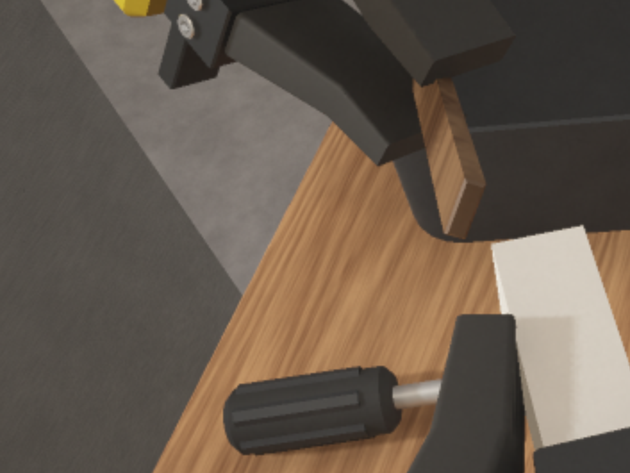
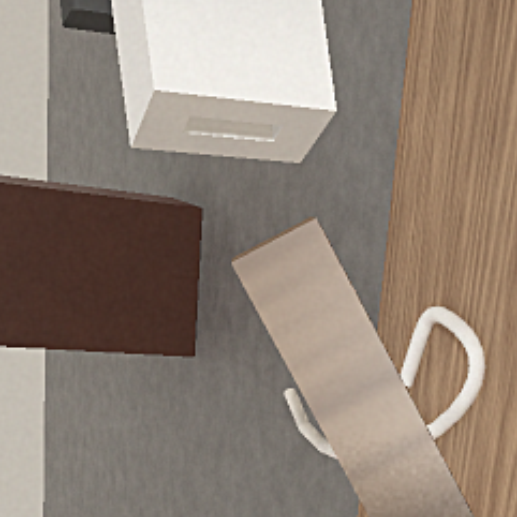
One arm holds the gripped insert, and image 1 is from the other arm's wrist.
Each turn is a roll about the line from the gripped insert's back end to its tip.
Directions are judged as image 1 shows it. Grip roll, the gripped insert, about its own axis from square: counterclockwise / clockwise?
counterclockwise
